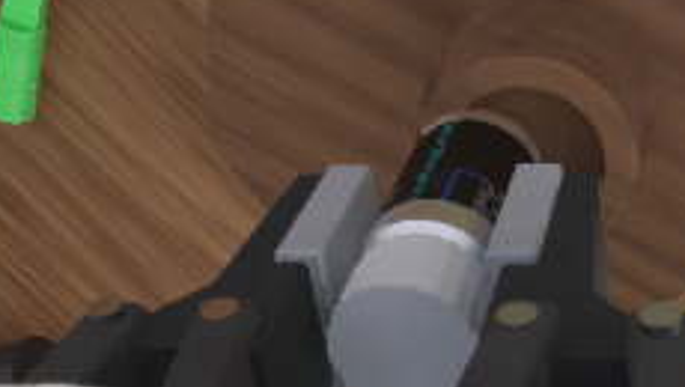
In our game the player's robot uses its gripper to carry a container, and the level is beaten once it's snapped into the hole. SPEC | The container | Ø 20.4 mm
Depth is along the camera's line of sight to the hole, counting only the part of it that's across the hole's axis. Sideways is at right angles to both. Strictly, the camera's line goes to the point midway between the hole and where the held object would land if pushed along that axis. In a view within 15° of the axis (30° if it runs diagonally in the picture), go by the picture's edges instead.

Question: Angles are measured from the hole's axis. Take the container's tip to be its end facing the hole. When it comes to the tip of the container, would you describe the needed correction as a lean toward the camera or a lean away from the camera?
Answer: Away

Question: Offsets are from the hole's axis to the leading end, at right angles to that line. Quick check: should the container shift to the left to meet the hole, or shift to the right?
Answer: It should shift to the right.

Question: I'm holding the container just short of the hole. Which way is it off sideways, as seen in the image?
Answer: Left.

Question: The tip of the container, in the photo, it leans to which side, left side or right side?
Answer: right

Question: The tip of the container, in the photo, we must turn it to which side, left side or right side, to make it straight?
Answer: left

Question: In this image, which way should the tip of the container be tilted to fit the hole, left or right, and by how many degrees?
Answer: Left, 2 degrees
